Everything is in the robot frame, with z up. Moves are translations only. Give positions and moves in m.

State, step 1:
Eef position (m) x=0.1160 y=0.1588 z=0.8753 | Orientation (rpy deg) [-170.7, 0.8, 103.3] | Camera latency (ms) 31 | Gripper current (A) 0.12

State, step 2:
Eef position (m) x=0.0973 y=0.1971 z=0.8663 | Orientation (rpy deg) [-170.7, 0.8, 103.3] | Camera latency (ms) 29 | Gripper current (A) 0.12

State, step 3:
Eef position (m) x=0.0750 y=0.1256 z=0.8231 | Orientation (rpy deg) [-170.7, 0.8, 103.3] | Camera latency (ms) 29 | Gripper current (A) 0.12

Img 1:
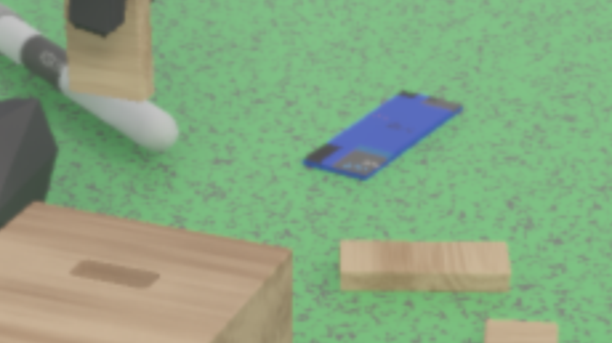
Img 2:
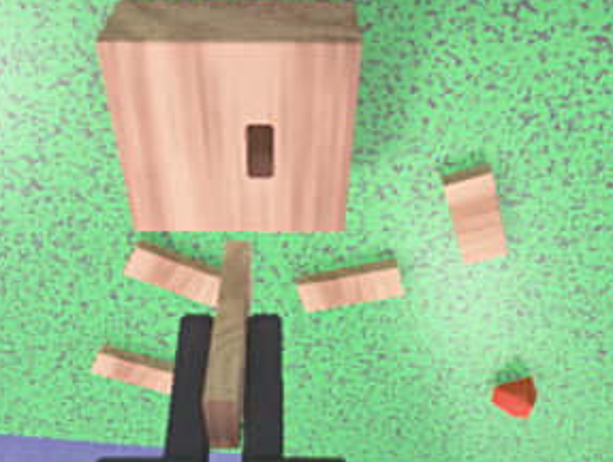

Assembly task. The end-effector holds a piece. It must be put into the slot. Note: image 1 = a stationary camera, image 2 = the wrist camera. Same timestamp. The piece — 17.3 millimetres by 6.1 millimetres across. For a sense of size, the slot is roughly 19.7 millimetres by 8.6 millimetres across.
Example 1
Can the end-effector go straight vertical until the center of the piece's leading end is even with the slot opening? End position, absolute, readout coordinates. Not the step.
x=0.0750 y=0.1256 z=0.7784
